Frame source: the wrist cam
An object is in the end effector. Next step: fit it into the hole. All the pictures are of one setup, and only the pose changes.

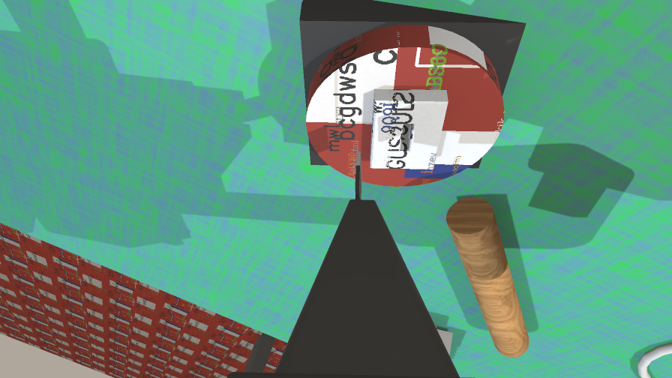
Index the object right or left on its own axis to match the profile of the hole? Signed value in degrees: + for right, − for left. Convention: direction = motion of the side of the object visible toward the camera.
+3.9
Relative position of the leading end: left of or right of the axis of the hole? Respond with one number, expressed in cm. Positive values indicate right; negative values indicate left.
-1.08
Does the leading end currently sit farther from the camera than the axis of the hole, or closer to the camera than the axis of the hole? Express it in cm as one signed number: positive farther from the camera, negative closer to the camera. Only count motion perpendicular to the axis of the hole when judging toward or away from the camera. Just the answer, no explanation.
-0.11
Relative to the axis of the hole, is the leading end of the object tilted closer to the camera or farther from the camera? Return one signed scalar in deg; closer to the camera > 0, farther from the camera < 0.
-0.4

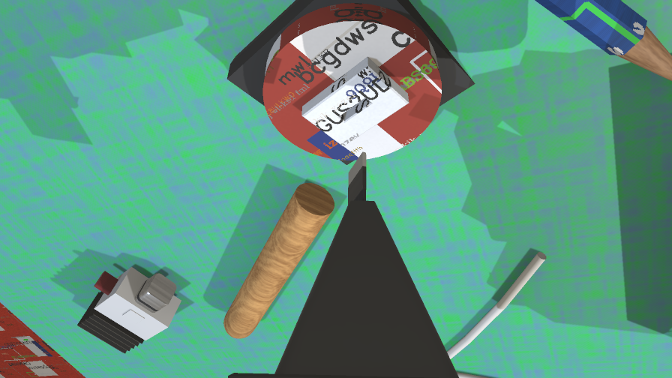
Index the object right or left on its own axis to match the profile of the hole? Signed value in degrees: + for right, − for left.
+24.3
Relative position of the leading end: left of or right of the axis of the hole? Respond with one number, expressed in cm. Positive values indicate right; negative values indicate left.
+0.02
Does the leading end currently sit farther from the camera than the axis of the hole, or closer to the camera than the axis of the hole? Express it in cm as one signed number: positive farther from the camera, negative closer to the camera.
-0.39
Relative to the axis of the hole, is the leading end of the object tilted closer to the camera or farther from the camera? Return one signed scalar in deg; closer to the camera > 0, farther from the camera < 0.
+2.5

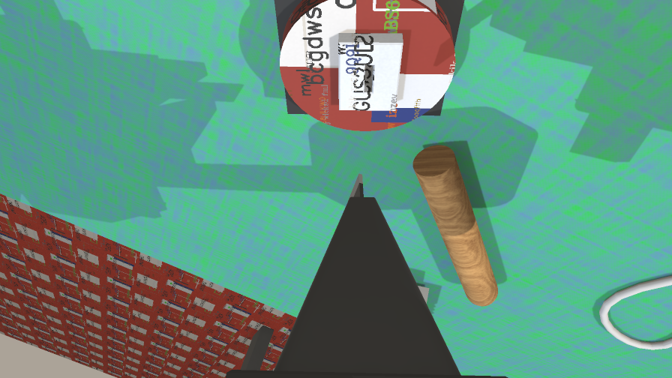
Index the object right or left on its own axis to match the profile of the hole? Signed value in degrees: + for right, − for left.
-17.8
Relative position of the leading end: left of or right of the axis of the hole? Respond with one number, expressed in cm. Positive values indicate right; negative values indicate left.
-0.35
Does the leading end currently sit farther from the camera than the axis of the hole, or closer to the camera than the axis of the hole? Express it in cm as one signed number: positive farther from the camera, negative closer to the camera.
+0.61
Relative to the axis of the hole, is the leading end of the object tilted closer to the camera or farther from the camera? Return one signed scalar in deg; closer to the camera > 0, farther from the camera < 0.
-19.9

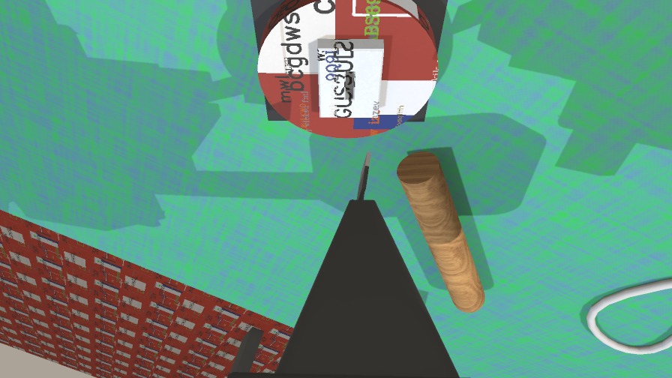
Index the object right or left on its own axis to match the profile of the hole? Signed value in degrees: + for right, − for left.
-8.3
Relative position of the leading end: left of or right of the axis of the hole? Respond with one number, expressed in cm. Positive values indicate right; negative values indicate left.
+0.35
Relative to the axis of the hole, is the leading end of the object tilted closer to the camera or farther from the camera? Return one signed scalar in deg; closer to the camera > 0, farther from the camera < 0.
-0.6

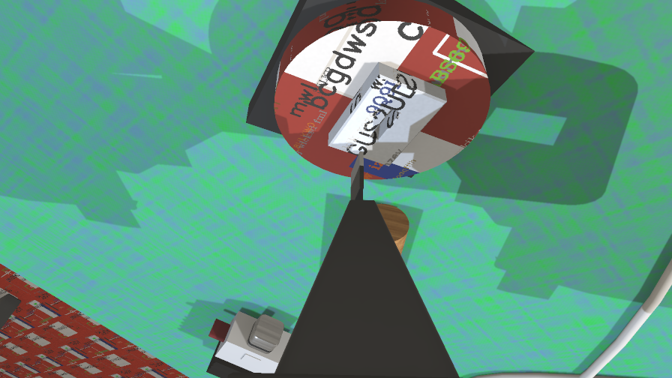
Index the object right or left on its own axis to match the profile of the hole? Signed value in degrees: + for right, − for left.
+13.5
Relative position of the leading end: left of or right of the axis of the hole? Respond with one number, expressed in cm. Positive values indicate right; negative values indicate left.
-0.64
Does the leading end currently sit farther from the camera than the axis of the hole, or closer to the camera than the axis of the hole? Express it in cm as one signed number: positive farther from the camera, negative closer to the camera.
+0.86
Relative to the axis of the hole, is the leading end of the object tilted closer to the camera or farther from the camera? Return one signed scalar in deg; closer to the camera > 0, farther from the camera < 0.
+0.2

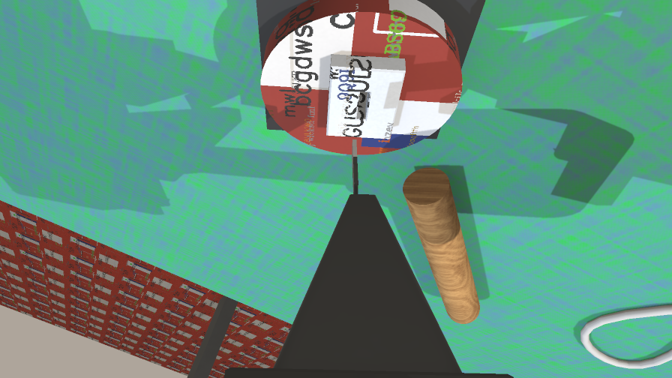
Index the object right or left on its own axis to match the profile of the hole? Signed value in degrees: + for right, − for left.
+4.0
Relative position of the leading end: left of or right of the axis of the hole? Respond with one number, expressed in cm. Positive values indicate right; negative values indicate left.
-0.19
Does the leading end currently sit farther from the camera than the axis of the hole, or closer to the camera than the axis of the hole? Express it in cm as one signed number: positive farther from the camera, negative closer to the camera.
-0.03
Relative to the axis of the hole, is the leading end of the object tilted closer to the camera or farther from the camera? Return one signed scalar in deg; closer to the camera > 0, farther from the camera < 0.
+9.9

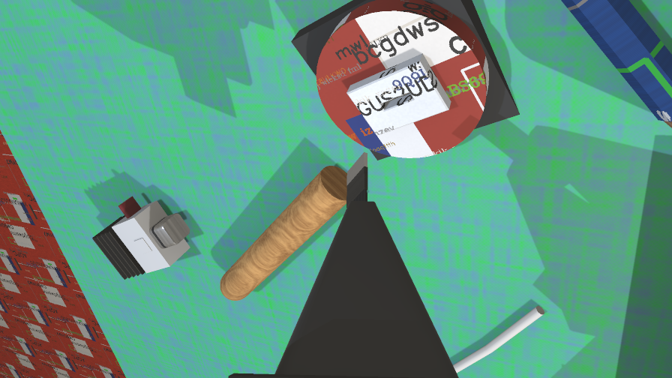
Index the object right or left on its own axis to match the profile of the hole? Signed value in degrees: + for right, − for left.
+26.3
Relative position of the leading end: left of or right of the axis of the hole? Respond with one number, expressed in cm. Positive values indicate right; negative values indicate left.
-0.35
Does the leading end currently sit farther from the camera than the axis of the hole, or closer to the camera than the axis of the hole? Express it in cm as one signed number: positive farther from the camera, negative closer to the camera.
-0.28
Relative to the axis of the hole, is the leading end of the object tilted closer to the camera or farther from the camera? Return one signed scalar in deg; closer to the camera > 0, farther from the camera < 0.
+3.4

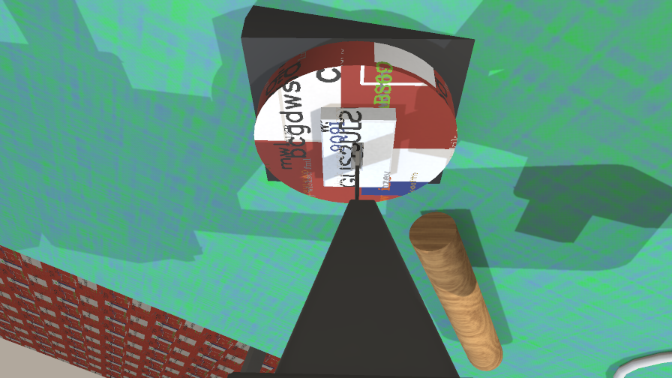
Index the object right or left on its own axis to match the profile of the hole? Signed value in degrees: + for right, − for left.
0.0
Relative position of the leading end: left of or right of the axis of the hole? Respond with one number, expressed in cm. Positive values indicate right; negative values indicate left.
0.00
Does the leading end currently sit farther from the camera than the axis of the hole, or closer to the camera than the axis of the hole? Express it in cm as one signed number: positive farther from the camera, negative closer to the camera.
0.00
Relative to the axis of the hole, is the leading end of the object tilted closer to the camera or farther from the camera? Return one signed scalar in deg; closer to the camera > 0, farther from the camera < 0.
0.0
